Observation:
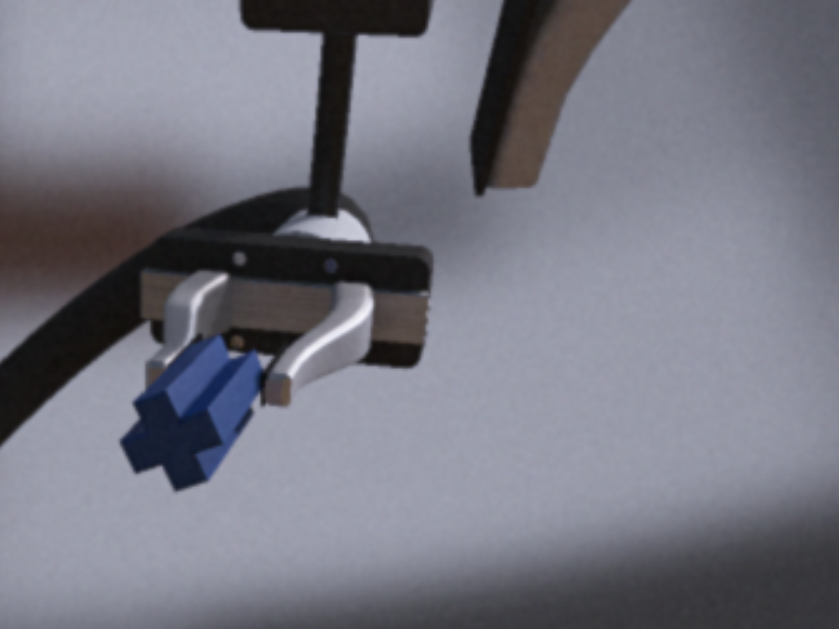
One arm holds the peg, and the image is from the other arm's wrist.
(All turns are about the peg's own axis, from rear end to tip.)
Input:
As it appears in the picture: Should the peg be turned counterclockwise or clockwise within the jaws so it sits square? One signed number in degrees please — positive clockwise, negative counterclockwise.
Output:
26
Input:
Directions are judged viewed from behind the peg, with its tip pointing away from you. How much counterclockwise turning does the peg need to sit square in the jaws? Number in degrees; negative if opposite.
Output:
26
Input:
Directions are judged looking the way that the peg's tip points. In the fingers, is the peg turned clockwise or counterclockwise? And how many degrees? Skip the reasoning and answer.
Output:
clockwise, 26°
